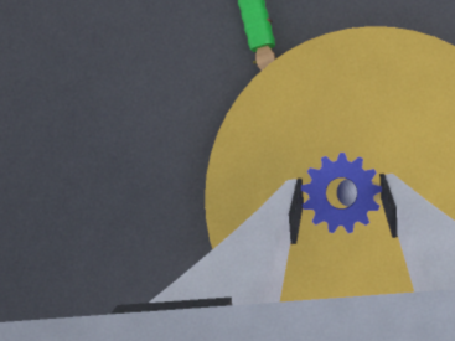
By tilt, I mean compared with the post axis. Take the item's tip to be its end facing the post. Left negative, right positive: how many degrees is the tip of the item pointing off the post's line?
-10°
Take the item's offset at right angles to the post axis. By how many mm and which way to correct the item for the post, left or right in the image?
2.1 mm right
